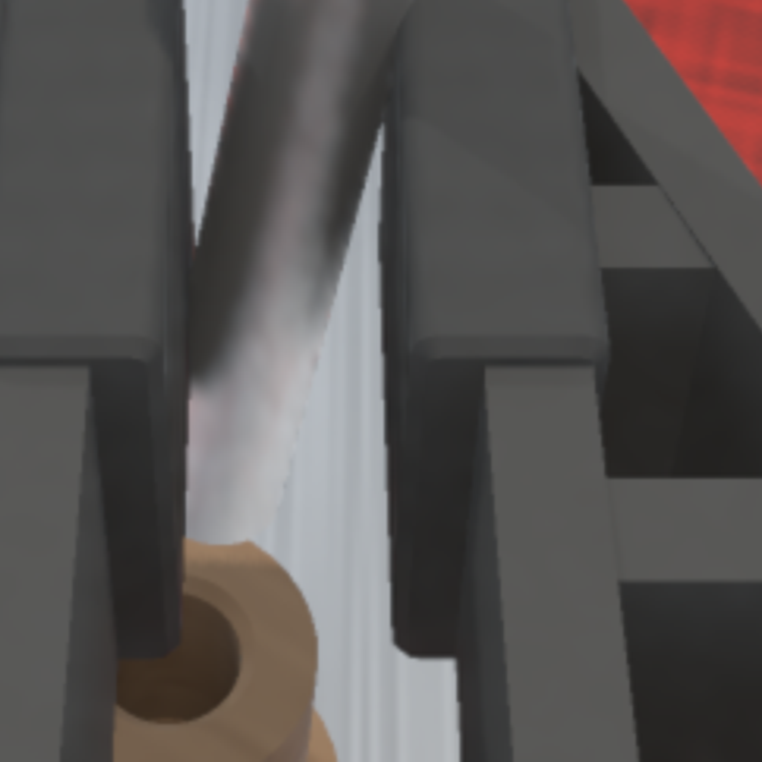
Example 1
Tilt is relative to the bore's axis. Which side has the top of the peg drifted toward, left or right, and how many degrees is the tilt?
Right, 7°
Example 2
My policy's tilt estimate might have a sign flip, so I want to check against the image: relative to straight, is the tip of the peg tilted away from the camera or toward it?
The tip is tilted toward the camera.
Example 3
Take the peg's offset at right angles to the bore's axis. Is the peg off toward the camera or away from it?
away
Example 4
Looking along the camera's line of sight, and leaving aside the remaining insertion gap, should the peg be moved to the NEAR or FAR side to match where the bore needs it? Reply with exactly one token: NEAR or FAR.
NEAR
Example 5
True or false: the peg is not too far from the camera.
False
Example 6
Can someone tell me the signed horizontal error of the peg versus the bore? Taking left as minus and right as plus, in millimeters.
+1.7 mm
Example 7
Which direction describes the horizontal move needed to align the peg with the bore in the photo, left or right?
Left
